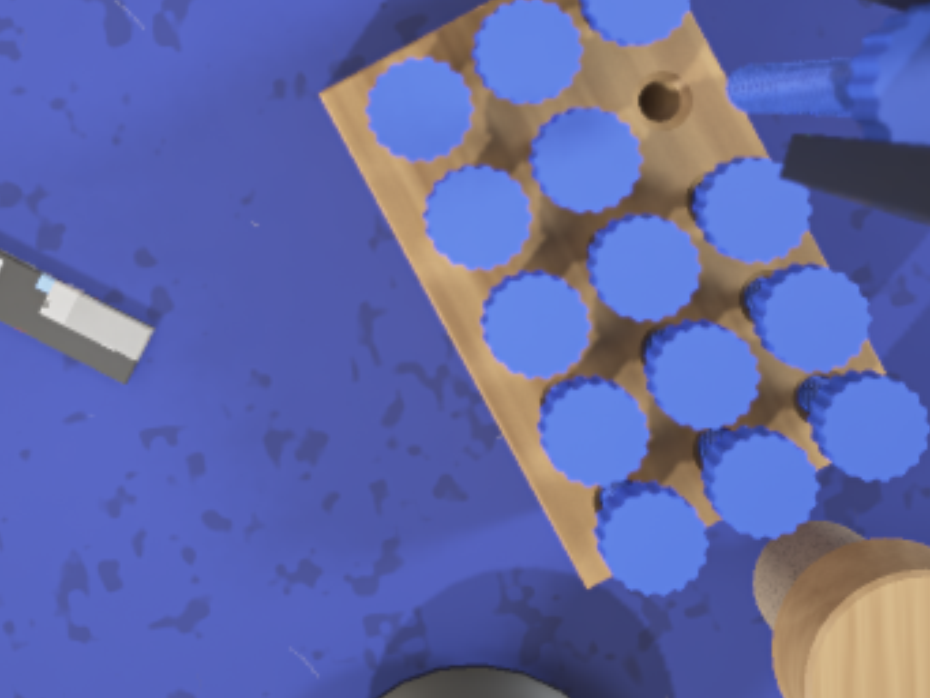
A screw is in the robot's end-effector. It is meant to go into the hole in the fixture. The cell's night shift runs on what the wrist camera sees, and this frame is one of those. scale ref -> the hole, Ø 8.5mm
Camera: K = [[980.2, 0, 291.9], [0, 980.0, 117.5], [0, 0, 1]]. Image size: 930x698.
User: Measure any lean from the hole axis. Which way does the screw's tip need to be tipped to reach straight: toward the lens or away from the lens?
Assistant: Away from the lens, by 2°.

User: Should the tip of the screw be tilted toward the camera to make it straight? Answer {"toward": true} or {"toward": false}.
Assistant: {"toward": false}

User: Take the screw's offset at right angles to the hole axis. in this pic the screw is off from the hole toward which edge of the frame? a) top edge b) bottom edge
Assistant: a

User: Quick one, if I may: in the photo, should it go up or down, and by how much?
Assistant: Down, 2.0 mm

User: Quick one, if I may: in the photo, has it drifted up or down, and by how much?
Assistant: Up, 2.0 mm

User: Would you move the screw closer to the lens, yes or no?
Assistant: Yes
